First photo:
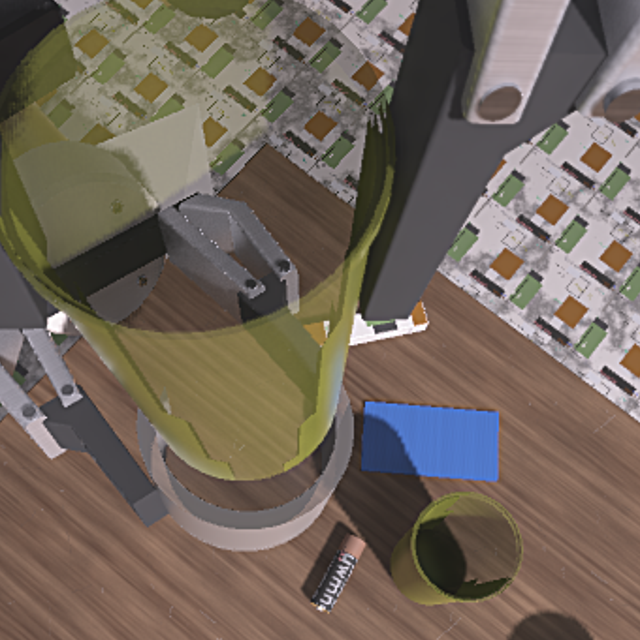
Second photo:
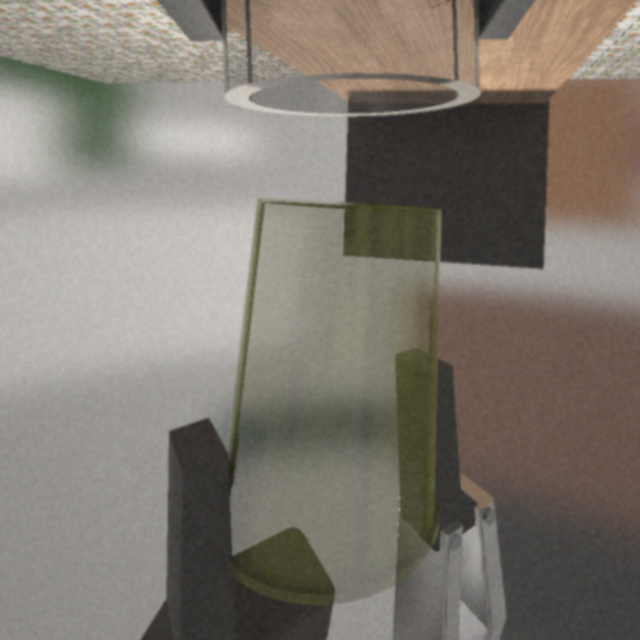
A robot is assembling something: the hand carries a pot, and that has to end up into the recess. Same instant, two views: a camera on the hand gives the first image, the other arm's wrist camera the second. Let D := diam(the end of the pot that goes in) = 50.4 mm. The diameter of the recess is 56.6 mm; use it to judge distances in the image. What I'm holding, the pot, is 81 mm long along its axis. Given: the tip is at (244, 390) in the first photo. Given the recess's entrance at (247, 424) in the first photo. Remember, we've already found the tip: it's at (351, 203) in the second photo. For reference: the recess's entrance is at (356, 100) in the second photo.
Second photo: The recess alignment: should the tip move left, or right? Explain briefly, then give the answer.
Tip at (351, 203), recess at (356, 100)
Gap along the axis ≈ 28.7 mm
Pushed straight in, it lands at (347, 101)
Its miss has a component of 8.6 px left
Scale that way ≈ 3.62 px/mm
Offset = 8.6 / 3.62 = 2.4 mm
So: Right
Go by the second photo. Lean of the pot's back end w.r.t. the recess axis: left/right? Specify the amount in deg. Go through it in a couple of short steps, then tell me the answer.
Tip at (351, 203)
50 mm back along its center line: (338, 386)
If it were straight, that would be at (357, 380)
The difference has a component of 18.9 px left
At about 3.63 px/mm, that's 18.9 / 3.63 = 5.2 mm
Its back end leans asin(5.2 / 50) = 6° that way, so its tip points right
So: Left, 6°
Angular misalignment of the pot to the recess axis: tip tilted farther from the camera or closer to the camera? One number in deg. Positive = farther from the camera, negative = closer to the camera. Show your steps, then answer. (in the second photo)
Tip at (351, 203)
50 mm back along its center line: (338, 386)
If it were straight, that would be at (357, 380)
The difference has a component of 5.3 px closer to the camera
At about 1.75 px/mm, that's 5.3 / 1.75 = 3.0 mm
Its back end leans asin(3.0 / 50) = 3° that way, so its tip points farther from the camera
So: 3
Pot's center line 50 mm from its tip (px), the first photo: (218, 279)
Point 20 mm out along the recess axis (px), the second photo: (358, 172)
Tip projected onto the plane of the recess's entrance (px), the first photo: (242, 430)
